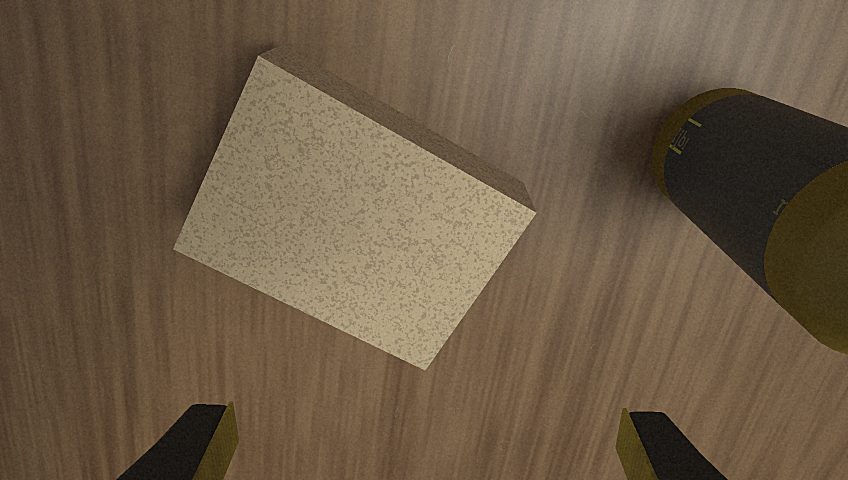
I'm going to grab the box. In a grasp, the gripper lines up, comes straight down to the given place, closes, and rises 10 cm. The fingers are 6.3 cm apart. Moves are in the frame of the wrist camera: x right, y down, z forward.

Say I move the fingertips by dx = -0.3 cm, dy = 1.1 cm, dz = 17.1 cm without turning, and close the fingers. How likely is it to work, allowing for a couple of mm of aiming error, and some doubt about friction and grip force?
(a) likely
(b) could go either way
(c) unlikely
c
